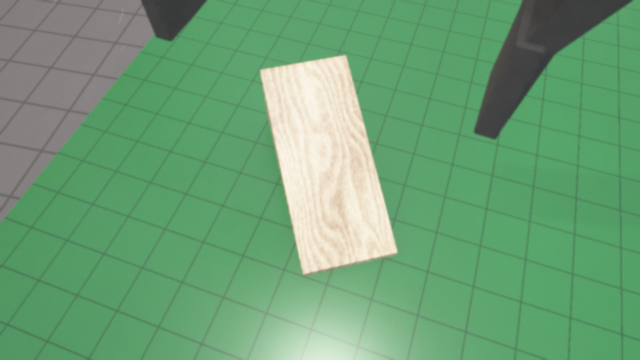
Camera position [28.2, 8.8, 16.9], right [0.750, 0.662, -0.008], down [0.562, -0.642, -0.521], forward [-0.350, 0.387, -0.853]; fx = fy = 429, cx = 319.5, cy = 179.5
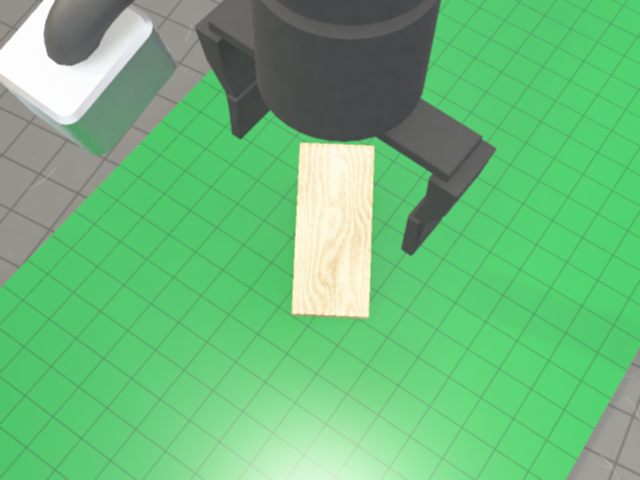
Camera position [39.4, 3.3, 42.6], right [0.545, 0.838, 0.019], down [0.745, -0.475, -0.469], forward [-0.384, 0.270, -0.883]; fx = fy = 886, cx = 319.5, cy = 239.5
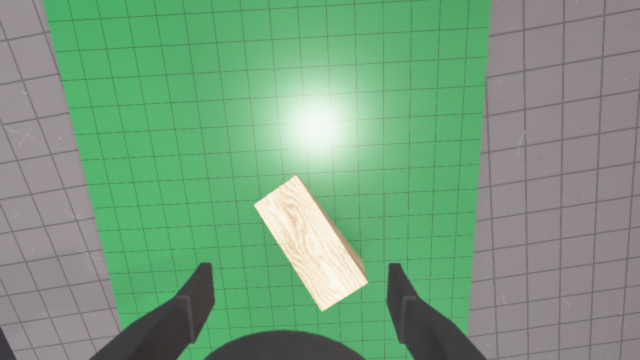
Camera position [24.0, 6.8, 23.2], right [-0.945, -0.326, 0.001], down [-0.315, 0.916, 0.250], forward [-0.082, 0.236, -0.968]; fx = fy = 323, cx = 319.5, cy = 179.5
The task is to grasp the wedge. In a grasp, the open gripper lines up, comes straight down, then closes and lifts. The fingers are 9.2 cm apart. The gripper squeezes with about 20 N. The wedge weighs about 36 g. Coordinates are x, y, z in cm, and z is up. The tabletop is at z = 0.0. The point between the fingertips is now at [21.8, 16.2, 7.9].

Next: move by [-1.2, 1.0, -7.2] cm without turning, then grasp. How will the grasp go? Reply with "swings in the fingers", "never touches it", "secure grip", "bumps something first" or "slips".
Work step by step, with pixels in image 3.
Open fingertips: [256, 245] and [378, 245]
Their height above the table: 0.7 cm
Way in: clear.
The fingers overlap it by 2.2 cm from their tips.
Width at the pads: 5.6 cm
Once gripped, the pads press on it about 5° from head-on.
Weight: about 36 g
Center of mass: [318, 250], 0.3 cm horizontally from the middle of where it's gripped
The pads can hold that.
Answer: secure grip
